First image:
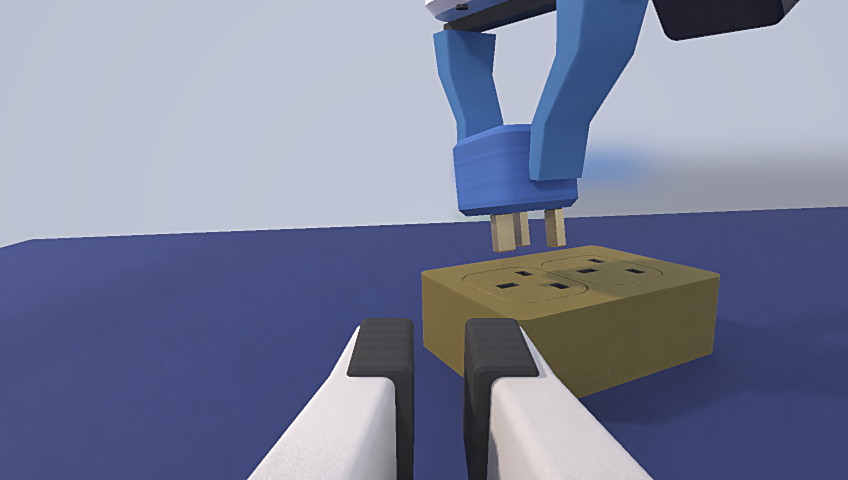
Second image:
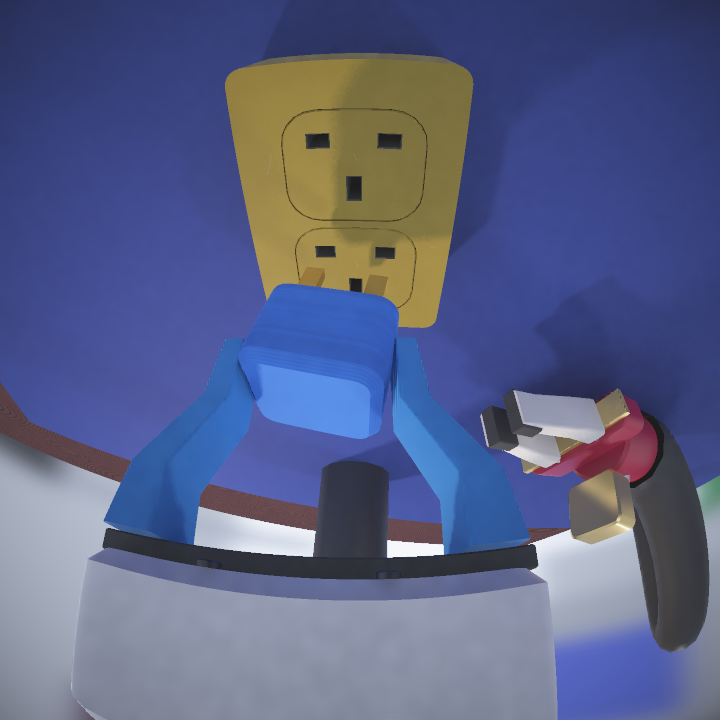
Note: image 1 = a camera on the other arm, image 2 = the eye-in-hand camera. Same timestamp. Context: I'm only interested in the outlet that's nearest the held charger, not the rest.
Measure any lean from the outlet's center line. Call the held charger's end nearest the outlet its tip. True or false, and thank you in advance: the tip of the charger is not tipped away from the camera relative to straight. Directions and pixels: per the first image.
True
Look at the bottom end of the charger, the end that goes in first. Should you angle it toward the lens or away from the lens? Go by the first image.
away
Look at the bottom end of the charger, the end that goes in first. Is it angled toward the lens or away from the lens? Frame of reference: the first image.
toward
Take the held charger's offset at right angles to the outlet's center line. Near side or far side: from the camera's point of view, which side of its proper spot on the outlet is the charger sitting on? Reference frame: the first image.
Far side
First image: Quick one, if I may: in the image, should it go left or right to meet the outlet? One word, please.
right
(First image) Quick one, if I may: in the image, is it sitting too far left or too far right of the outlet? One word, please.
left
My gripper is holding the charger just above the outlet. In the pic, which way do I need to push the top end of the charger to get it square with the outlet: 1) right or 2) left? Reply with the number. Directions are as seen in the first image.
1
